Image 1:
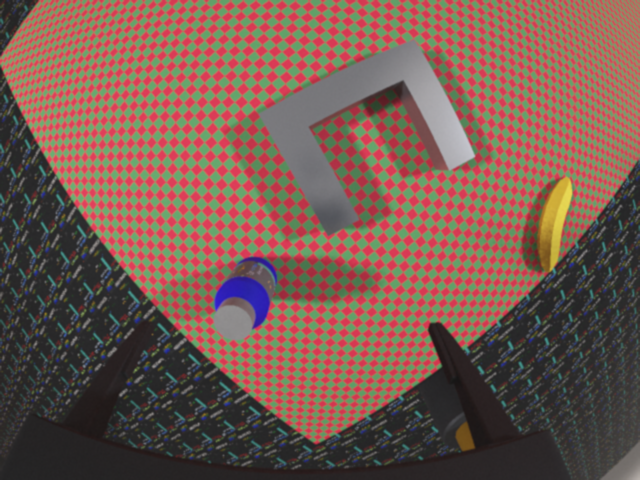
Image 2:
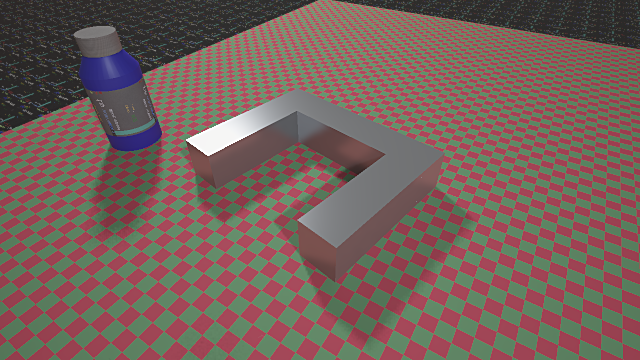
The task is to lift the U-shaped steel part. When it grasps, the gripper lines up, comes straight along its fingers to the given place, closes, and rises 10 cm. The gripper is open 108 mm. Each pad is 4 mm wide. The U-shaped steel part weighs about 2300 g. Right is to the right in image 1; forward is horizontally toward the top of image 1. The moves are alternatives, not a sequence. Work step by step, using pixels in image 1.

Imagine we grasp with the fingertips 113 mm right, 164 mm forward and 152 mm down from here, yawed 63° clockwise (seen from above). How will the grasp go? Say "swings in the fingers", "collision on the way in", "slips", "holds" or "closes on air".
Open fingertips: [401, 4] and [458, 108]
Their height above the table: 27 mm
Way in: clear.
Between the pads: nothing. They close 4 mm to the side of it.
Answer: closes on air

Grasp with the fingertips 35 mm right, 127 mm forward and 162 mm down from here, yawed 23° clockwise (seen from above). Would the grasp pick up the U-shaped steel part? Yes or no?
Open fingertips: [282, 66] and [399, 115]
Their height above the table: 18 mm
Way in: clear.
The fingers overlap it by 15 mm from their tips.
They meet a corner or a slope.
That's too steep for friction to hold.
Answer: No
